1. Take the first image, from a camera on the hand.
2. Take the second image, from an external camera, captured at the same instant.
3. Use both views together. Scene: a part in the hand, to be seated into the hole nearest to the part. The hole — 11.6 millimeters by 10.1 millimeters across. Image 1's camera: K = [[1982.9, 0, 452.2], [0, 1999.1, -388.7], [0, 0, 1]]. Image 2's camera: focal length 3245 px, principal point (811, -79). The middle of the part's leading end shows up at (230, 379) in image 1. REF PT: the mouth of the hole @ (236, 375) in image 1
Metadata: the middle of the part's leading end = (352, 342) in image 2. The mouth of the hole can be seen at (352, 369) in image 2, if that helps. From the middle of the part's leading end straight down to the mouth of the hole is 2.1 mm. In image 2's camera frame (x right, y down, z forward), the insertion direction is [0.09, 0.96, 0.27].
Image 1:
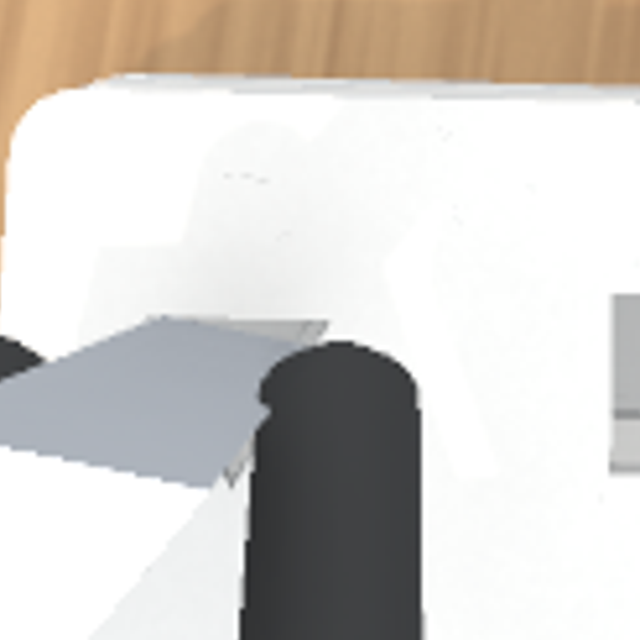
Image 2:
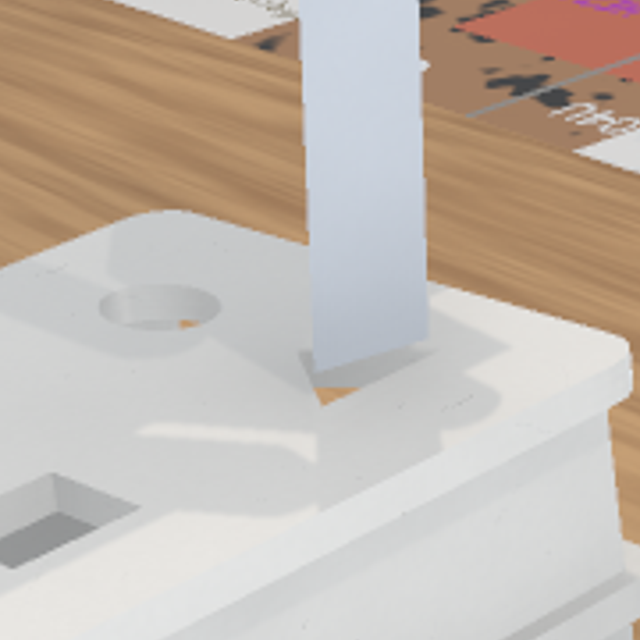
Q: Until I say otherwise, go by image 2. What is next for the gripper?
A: Tilt the part's rear end 5° left and 3° farther from the camera, pivoting on its tip. Roll it 10° counterclockwise, as seen from its rear end. Then slide it straight in.
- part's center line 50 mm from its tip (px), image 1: (105, 490)
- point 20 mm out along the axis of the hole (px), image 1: (216, 442)
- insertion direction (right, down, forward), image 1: [-0.05, 0.20, 0.98]
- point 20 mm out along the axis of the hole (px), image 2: (318, 120)
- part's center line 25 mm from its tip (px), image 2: (340, 29)
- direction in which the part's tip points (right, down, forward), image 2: [-0.01, 0.95, 0.30]
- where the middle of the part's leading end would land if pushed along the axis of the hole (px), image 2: (355, 368)
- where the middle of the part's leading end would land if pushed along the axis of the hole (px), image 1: (232, 373)
